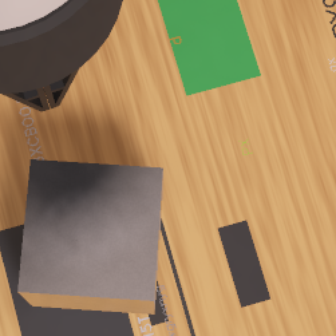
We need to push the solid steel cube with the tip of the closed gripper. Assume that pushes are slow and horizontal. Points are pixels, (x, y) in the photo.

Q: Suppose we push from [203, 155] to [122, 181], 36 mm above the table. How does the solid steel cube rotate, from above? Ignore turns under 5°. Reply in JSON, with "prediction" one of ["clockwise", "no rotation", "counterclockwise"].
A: {"prediction": "counterclockwise"}
